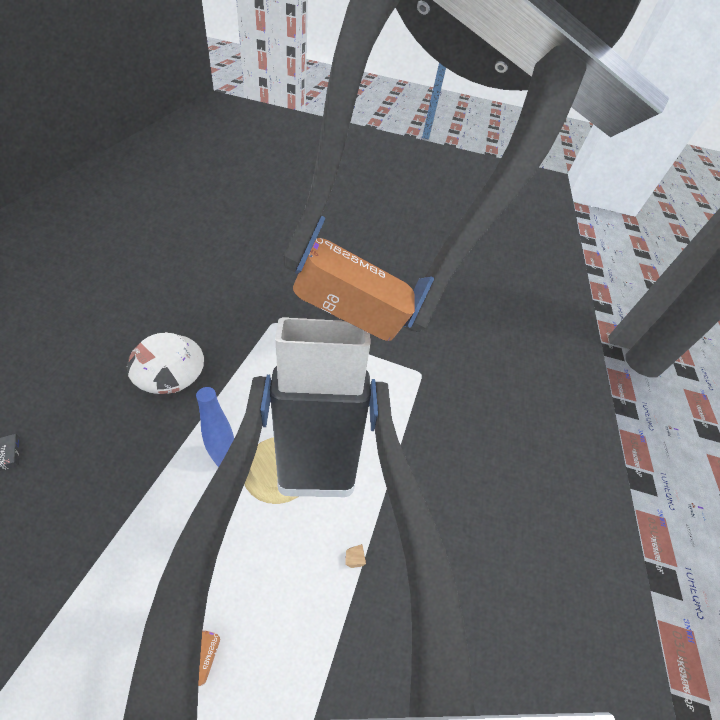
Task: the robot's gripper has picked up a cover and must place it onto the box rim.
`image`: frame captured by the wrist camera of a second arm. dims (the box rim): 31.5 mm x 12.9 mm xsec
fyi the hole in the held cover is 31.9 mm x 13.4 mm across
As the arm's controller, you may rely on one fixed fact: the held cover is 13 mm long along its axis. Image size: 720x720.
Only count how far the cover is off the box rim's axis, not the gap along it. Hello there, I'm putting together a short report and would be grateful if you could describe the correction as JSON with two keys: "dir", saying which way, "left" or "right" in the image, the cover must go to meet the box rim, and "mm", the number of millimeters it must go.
{"dir": "left", "mm": 7.0}

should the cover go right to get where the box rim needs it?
no
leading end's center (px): (346,304)

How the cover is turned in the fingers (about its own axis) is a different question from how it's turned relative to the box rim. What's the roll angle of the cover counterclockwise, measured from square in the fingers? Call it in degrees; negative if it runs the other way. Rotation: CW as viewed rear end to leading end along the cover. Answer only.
-1

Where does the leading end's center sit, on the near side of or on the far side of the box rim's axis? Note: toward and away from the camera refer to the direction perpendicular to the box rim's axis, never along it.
far side

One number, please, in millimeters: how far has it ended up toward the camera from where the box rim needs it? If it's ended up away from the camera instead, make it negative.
-4.3 mm
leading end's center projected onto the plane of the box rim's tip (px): (344,325)

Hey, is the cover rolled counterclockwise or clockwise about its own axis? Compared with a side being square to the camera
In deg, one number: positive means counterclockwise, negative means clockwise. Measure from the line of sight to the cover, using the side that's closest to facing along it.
11
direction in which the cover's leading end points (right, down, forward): [-0.47, 0.62, 0.62]

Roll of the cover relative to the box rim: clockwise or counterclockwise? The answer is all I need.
clockwise

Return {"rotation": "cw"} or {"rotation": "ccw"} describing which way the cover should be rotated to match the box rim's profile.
{"rotation": "ccw"}

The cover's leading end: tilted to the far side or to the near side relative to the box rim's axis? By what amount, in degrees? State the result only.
0 degrees
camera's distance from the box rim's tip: 13.6 cm

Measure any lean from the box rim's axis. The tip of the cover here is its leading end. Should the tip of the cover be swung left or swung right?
It should be swung right.
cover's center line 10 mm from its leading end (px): (361,282)
